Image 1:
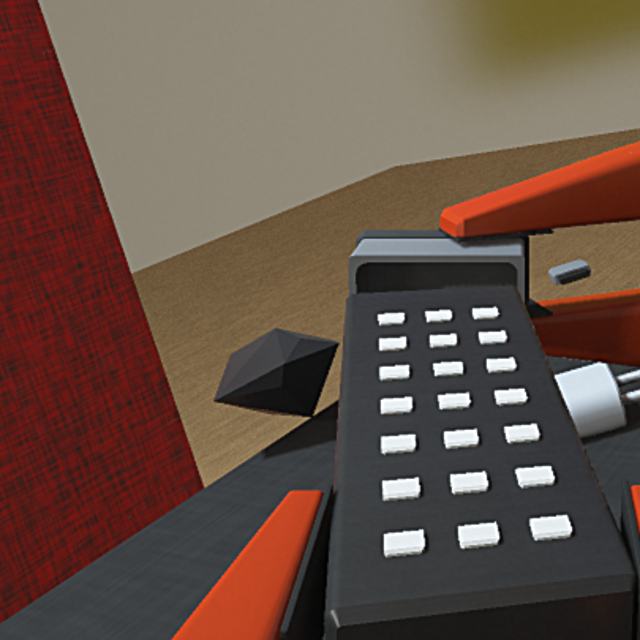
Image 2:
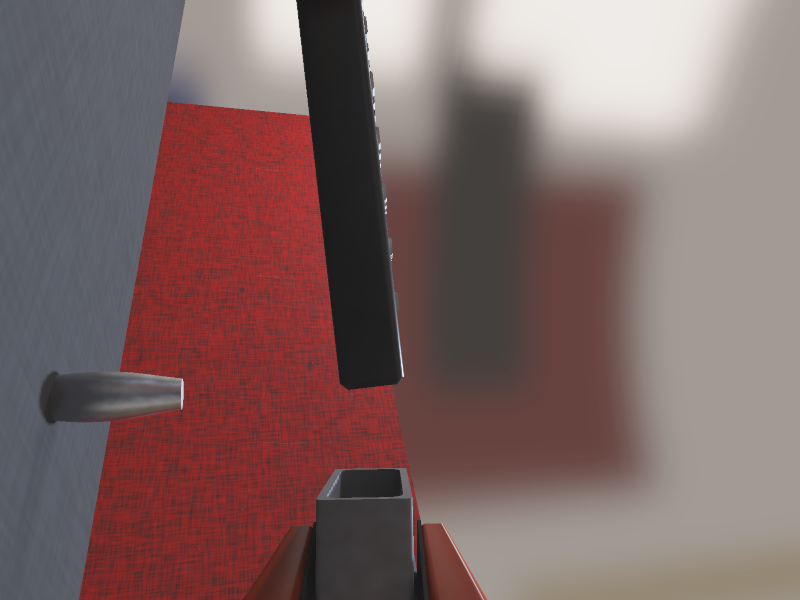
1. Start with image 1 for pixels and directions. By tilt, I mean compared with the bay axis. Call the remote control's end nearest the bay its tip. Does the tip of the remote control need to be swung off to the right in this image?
Yes.
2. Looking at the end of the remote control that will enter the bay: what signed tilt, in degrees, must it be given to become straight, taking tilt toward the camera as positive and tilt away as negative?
-3°
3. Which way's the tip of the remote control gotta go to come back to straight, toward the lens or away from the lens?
Away
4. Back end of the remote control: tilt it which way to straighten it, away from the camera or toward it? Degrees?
Toward the camera, 3°
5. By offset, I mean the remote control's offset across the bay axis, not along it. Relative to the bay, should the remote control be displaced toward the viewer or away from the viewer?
Away from the viewer
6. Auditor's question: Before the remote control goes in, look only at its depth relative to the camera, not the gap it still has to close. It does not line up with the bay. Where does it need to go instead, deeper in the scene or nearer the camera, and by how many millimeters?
Deeper in the scene, 1.9 mm
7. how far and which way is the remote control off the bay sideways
0.7 mm right
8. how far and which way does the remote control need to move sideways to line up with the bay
0.7 mm left
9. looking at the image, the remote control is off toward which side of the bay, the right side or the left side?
the right side
